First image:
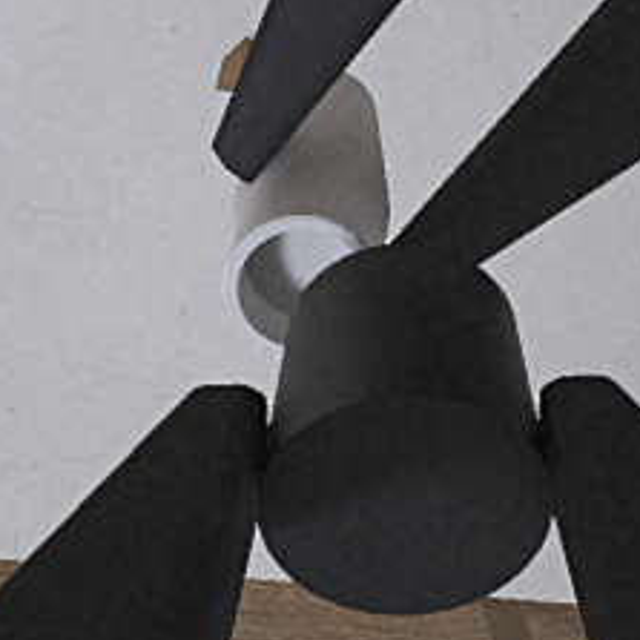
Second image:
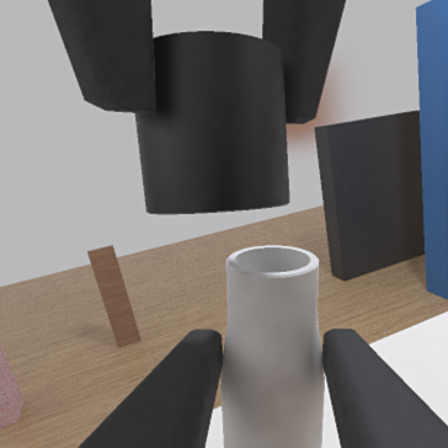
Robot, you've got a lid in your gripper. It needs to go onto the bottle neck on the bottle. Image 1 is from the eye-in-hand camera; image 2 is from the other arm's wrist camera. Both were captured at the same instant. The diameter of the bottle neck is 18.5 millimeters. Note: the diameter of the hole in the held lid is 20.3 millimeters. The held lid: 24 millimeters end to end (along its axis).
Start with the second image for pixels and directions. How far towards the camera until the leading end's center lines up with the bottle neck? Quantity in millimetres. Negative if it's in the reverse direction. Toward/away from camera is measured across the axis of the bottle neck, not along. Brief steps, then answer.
The second image: leading end at (220, 207), bottle neck at (272, 258)
The first image: leading end at (402, 341), bottle neck at (302, 290)
Let g be the gap along the axis, d the offset away from the second image's camera, and s the offset to the right in the second image
s ≈ -9.5 mm
In the second image it looks 8.9 mm out along the axis: 0.94 g + 0.33 d + 0.02 s = 8.9
In the first image it looks 4.4 mm out along the axis: 0.41 g + 0.8 d - 0.43 s = 4.4
Solving: g = 11.6 mm, d = -5.6 mm
So: -5.6
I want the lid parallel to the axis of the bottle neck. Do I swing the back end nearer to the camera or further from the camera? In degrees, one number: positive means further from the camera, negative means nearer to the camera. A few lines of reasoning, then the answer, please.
If it were straight, the lid would be seen about 78° from end-on
It's seen about 87° from end-on
Its back end leans 87 - 78 = 9° further from the camera, so its leading end points nearer to the camera
So: -9
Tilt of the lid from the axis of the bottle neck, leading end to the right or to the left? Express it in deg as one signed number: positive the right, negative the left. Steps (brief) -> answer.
Leading end at (220, 207)
20 mm back along its center line: (210, 86)
If it were straight, that would be at (214, 82)
The difference has a component of 5.8 px to the left
At about 6.27 px/mm, that's 5.8 / 6.27 = 0.9 mm
Its back end leans asin(0.9 / 20) = 3° that way, so its leading end points to the right
So: 3
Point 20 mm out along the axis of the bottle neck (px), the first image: (293, 376)
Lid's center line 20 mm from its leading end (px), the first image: (405, 478)
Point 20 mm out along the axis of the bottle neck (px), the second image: (272, 155)
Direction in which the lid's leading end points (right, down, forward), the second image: [0.06, 0.98, 0.18]
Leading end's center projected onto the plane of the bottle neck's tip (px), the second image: (222, 270)
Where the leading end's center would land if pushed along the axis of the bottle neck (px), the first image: (397, 296)
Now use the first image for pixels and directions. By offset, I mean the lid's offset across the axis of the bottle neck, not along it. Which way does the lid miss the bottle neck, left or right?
right
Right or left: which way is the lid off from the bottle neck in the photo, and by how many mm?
Right, 11.0 mm
